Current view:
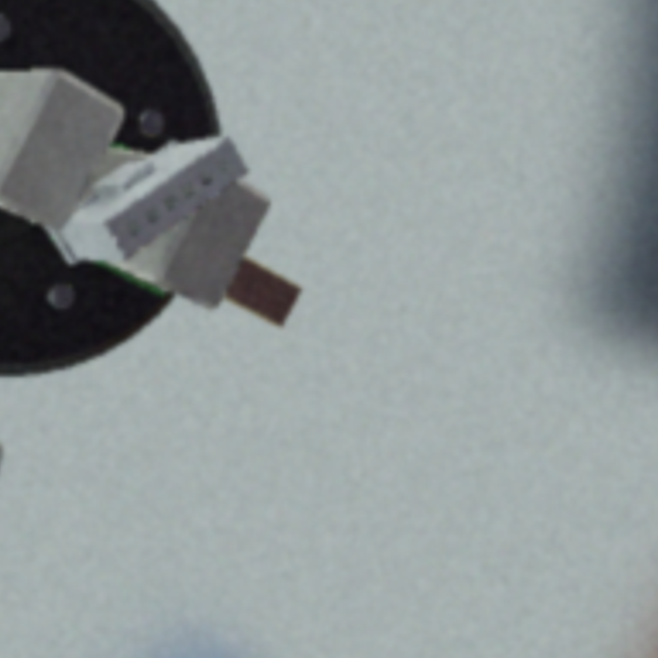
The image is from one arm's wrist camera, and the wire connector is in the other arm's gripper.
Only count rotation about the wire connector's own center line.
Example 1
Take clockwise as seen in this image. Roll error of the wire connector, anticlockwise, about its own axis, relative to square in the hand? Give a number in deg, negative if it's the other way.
-30
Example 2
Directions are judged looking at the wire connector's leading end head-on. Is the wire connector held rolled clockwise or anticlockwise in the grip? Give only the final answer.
clockwise
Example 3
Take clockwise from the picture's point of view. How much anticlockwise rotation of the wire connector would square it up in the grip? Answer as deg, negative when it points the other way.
30
